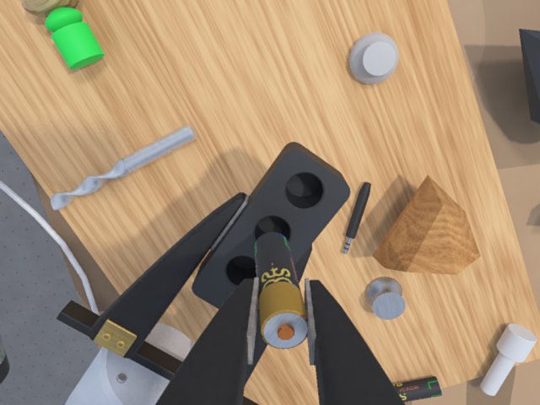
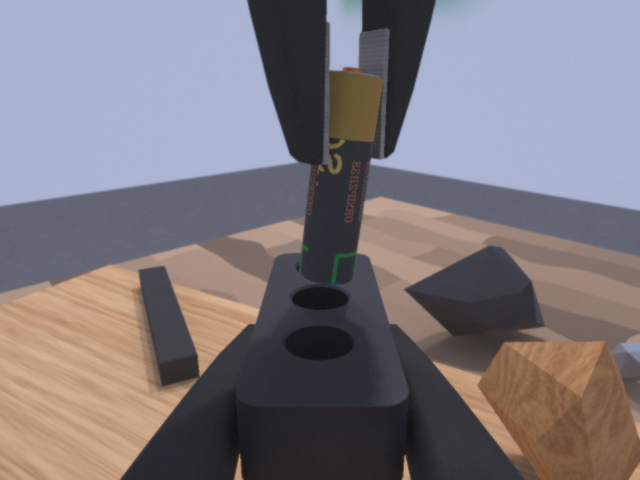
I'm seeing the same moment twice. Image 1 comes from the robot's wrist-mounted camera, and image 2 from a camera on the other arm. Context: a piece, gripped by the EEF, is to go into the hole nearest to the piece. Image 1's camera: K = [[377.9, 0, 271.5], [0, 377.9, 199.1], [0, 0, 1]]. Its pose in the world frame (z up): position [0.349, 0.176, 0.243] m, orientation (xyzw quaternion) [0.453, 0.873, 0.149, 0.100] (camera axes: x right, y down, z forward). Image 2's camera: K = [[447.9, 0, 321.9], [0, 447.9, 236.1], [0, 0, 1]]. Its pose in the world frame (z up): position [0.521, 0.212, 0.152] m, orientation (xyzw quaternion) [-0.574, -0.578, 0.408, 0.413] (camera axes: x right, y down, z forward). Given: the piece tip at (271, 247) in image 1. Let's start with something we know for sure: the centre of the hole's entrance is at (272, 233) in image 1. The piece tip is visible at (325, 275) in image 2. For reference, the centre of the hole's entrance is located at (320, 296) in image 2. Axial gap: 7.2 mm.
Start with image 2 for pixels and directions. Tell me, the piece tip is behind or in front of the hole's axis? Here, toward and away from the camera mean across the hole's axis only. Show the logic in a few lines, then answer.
Image 2: leading end at (325, 275), hole at (320, 296)
Image 1: leading end at (271, 247), hole at (272, 233)
Let g be the gap along the axis, d the offset away from image 2's camera, and s the offset to the right in image 2
s ≈ 1.6 mm
In image 2 it looks 5.5 mm out along the axis: 0.91 g + 0.42 d = 5.5
In image 1 it looks 5.6 mm out along the axis: 0.4 g - 0.78 d + 0.48 s = 5.6
Solving: g = 7.2 mm, d = -2.5 mm
Answer: In front
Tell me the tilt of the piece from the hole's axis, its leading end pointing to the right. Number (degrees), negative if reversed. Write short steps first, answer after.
Leading end at (325, 275)
50 mm back along its center line: (352, 74)
If it were straight, that would be at (326, 72)
The difference has a component of 26.2 px to the right
At about 4.33 px/mm, that's 26.2 / 4.33 = 6.1 mm
Its back end leans asin(6.1 / 50) = 7° that way, so its leading end points to the left
Answer: -7
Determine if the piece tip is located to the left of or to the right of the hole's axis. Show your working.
Leading end at (325, 275), hole at (320, 296)
Gap along the axis ≈ 7.2 mm
Pushed straight in, it lands at (325, 300)
Its miss has a component of 5.8 px to the right
Scale that way ≈ 3.71 px/mm
Offset = 5.8 / 3.71 = 1.6 mm
Answer: Right
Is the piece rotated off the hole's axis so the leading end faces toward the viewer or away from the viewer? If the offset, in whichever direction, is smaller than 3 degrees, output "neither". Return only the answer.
neither
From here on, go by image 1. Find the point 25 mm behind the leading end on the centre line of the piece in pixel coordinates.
(277, 281)
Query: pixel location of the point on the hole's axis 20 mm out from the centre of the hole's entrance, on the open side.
(271, 254)
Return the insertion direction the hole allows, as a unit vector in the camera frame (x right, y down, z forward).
[0.03, -0.32, 0.95]
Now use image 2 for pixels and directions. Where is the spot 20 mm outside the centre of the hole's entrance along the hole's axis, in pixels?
(320, 225)
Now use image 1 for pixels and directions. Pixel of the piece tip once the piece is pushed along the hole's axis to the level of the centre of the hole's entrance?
(272, 239)
